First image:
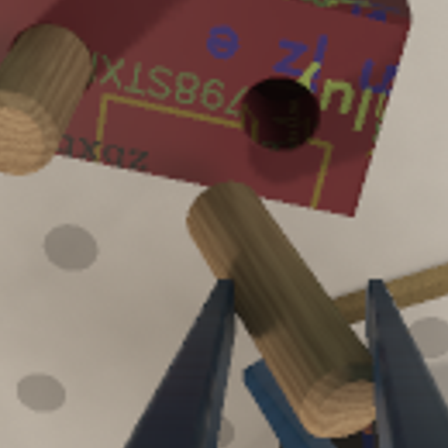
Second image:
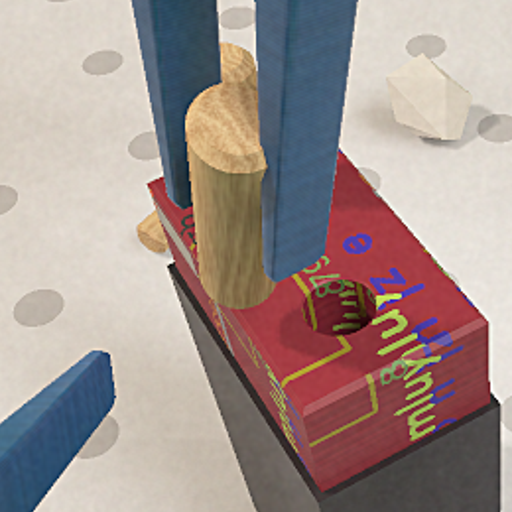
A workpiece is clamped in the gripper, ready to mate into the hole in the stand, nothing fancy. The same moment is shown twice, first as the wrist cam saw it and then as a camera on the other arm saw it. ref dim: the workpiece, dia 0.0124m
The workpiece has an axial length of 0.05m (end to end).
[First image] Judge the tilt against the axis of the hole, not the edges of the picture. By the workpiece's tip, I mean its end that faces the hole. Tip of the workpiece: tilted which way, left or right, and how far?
24° to the left

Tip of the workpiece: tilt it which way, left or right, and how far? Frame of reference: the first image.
24° to the right

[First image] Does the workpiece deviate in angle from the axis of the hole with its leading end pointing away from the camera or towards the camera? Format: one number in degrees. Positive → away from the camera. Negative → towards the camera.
-2

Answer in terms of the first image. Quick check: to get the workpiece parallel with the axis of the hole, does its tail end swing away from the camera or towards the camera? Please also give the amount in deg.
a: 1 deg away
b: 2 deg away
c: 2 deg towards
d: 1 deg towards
c

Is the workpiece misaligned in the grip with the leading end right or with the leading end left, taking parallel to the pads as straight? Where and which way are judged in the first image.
left

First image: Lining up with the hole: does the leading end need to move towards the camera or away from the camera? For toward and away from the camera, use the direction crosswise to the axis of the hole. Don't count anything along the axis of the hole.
towards

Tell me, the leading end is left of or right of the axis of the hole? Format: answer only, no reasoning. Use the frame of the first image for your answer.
left

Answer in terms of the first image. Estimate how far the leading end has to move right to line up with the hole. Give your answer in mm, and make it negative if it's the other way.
8
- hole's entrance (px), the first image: [279, 115]
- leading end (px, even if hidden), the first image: [220, 210]
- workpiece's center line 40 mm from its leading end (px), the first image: [320, 363]
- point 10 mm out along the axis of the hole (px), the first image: [277, 141]
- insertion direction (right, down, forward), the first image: [0.00, -0.55, 0.84]
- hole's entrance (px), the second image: [339, 305]
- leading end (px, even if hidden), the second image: [239, 276]
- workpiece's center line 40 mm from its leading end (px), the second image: [238, 158]
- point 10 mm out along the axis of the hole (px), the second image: [332, 265]
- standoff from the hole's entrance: 10 mm
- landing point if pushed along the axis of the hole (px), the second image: [250, 316]
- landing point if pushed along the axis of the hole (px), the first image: [224, 182]

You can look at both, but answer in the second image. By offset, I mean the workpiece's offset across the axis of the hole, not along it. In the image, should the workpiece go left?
No

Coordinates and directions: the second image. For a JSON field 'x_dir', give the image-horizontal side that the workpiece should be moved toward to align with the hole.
right
